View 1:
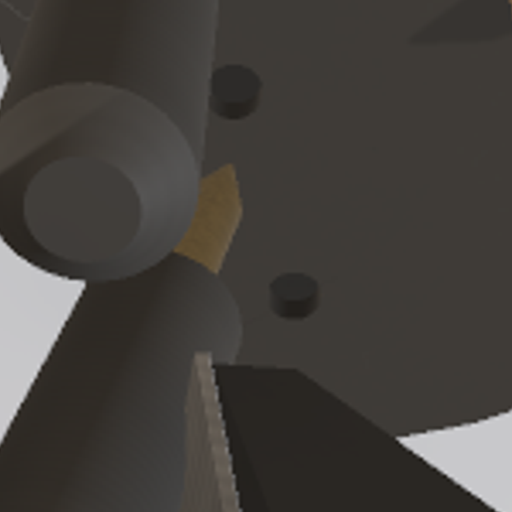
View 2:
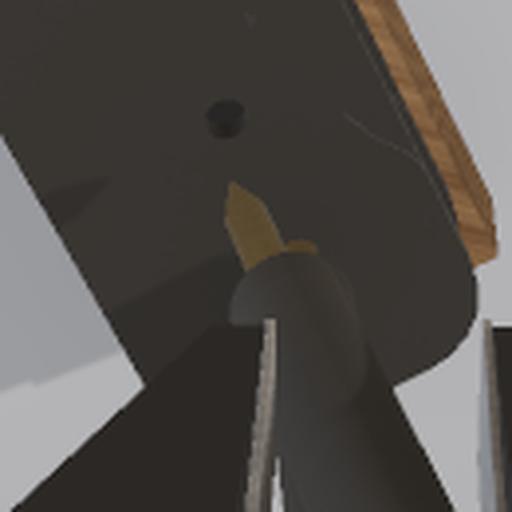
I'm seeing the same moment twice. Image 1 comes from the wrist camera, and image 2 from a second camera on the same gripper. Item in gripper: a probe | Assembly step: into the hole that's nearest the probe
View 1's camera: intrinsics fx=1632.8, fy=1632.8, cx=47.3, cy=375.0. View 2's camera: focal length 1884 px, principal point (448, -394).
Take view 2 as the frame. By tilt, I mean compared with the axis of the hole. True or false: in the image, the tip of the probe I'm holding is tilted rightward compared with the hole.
False

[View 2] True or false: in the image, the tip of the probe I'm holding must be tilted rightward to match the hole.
True

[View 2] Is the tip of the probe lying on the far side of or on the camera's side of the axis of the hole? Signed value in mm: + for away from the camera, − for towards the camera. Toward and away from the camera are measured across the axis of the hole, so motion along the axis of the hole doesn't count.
0.0

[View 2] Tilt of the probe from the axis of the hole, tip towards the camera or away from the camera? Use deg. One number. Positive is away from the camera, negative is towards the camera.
0
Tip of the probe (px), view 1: (229, 167)
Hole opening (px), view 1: (233, 92)
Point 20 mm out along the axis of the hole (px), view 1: (222, 240)
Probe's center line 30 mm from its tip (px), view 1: (97, 460)
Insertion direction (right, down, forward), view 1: [0.12, -0.55, 0.83]
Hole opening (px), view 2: (225, 119)
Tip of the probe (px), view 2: (232, 184)
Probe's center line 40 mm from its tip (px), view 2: (370, 492)
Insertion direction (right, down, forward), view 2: [-0.17, -0.24, 0.96]
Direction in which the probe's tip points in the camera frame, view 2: [-0.33, -0.21, 0.92]
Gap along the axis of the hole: 11.0 mm
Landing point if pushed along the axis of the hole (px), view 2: (224, 119)
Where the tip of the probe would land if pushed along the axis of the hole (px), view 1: (234, 92)
